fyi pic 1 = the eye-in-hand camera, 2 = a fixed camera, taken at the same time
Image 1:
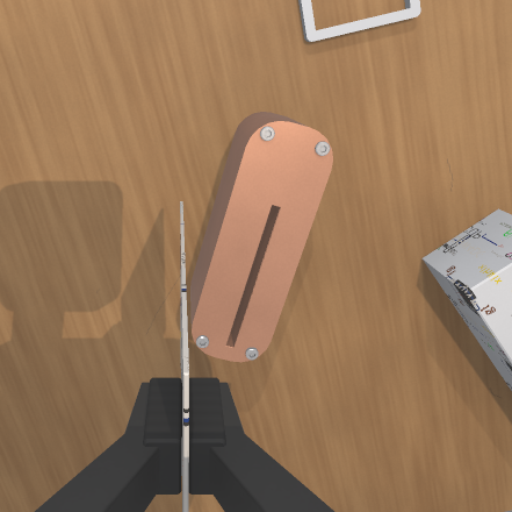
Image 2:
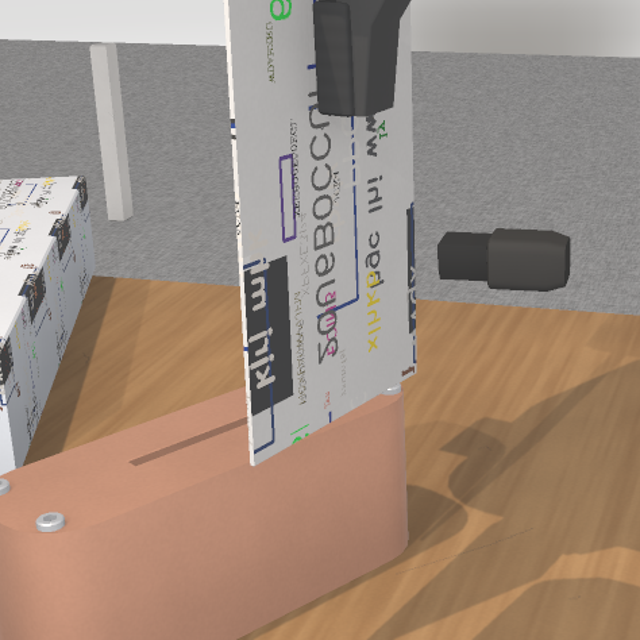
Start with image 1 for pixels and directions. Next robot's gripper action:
Swing the held component's rear end 2.7° toward the camera, pivoting on its tip. Roll it 15.0° clockwise, as seen from its rear end. Shift the held component 24.1 mm right and 8.4 mm away from the camera. Then slide it straight in.
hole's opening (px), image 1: [252, 279]
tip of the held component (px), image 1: [181, 276]
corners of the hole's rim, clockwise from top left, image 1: [272, 205], [280, 207], [233, 347], [226, 345]
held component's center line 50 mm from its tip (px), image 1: [183, 371]
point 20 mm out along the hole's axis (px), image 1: [260, 306]
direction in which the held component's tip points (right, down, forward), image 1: [-0.01, -0.30, 0.95]
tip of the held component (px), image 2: [340, 415]
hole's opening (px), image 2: [251, 417]
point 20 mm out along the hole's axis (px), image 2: [244, 324]
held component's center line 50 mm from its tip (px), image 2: [331, 154]
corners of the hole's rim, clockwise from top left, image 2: [127, 460], [351, 376], [360, 379], [136, 465]
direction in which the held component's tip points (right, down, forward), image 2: [0.00, 0.95, 0.30]
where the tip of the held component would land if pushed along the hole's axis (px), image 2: [342, 451]
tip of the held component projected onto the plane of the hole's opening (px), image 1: [181, 268]

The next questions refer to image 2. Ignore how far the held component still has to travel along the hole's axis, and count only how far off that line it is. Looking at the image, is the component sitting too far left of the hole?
No

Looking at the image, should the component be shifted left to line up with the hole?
Yes
